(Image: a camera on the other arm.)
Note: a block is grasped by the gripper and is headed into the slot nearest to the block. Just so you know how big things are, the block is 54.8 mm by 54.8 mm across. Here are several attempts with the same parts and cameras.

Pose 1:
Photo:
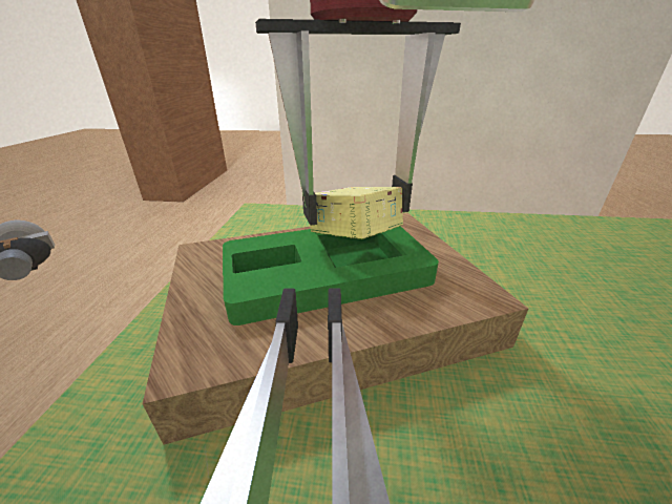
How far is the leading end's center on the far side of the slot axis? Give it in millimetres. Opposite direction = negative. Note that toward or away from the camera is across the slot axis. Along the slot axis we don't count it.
-3.4
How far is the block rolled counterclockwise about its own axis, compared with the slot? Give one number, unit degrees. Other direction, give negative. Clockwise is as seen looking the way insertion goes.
+30.3
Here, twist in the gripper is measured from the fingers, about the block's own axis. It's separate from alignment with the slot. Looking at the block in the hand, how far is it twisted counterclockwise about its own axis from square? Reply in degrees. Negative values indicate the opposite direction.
+30.4
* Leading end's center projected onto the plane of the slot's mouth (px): (356, 245)

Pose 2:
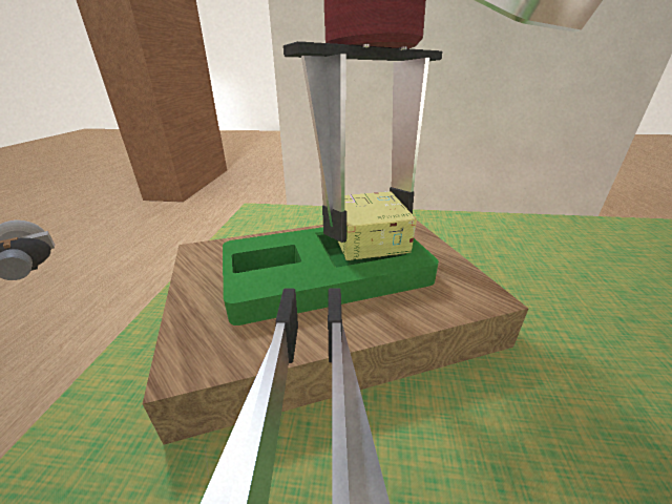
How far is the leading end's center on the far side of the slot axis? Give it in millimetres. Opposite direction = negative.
+3.8
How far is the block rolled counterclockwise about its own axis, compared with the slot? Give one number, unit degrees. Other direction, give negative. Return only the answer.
-4.5
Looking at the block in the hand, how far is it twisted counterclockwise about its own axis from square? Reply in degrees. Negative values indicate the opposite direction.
-24.7
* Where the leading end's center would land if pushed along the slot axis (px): (368, 241)

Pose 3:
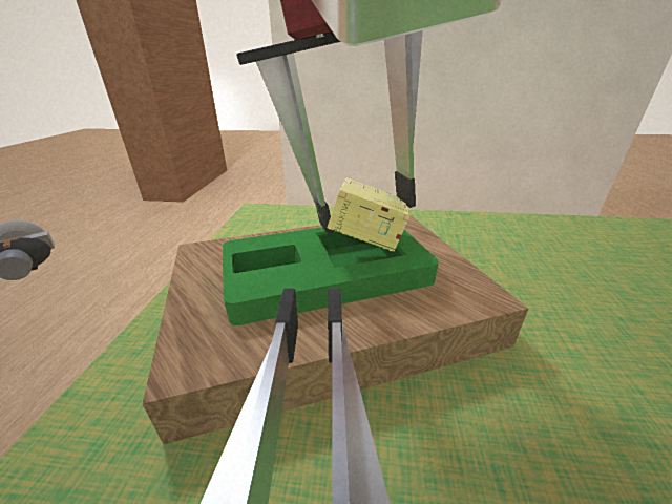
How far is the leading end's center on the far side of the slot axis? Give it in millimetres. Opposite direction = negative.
-0.3
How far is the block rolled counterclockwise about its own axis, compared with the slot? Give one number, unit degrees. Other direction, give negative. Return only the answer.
-25.3
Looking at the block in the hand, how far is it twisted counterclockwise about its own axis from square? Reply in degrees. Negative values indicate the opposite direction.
-25.1
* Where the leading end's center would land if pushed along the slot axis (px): (361, 243)

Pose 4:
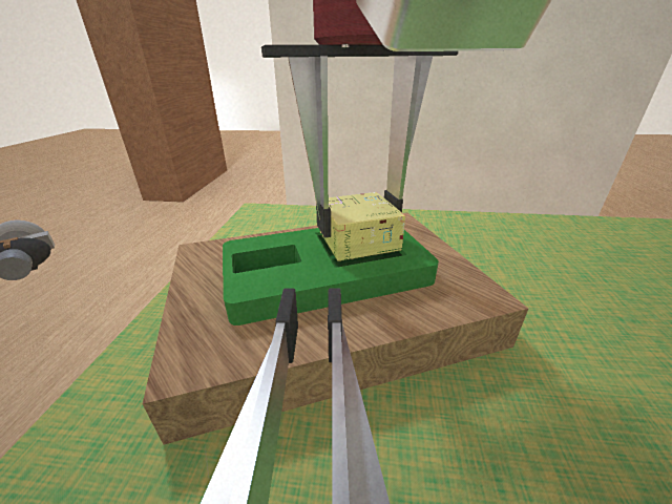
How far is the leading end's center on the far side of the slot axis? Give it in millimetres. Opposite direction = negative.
0.0
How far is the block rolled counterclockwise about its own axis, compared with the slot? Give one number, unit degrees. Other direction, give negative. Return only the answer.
0.0
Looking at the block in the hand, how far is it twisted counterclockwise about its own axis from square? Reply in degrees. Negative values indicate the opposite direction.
0.0
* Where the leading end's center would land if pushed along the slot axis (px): (358, 243)
